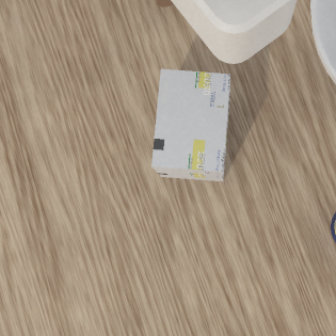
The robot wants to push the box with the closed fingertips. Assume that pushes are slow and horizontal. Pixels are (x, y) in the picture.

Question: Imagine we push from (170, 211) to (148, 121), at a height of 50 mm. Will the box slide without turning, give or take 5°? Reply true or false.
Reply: false
